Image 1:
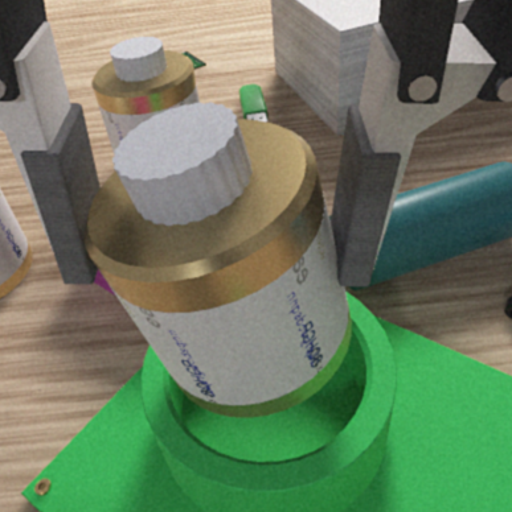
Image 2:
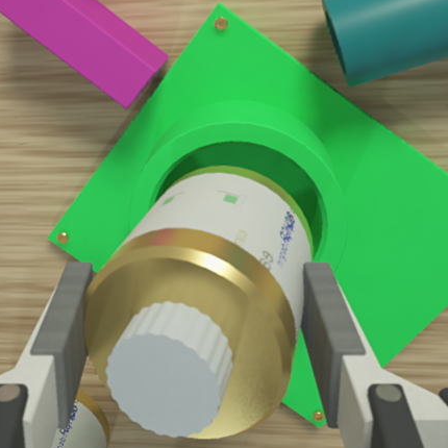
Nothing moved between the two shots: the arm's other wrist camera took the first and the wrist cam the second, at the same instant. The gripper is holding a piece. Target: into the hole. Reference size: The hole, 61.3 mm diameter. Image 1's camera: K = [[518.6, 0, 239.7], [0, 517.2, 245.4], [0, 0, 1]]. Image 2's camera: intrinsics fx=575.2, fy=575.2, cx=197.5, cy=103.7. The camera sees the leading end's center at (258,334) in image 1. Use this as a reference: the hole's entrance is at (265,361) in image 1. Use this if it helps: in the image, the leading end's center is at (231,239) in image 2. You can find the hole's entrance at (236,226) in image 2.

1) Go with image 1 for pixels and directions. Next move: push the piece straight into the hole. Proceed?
No. Swing the piece's tail end 10° right, pivoting on its leading end. Then slide it straight in.
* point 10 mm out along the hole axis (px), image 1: (263,342)
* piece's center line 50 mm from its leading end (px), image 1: (204,208)
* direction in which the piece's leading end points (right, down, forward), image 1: [0.28, 0.70, 0.66]
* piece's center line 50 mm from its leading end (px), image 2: (187,332)
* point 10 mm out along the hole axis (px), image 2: (234,240)
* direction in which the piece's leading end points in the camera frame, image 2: [0.28, -0.25, 0.93]
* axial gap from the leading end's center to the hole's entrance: 12.3 mm
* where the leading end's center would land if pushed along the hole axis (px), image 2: (233,223)
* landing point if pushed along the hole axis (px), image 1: (262,358)
